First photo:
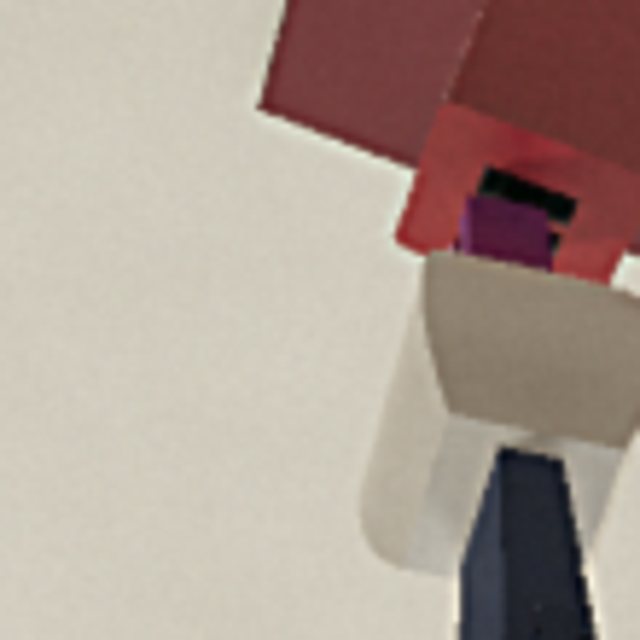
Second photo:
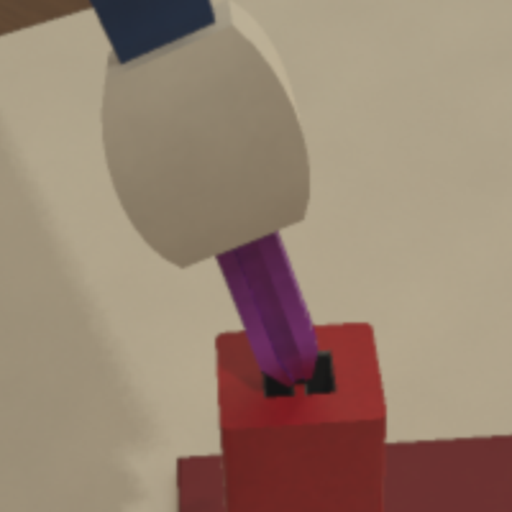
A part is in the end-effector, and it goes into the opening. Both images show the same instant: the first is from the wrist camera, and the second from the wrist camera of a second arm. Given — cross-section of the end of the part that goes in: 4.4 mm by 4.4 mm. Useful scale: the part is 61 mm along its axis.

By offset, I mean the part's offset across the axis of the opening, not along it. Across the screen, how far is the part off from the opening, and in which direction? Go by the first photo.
1.3 mm to the left
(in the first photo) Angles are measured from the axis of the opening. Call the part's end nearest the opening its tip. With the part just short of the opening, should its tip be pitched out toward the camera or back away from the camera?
Out toward the camera
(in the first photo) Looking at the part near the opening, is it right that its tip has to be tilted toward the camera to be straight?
Yes
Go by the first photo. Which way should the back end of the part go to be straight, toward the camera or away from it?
Away from the camera, by 17.8°.
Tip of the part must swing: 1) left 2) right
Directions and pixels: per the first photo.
2
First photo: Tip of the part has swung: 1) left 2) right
1
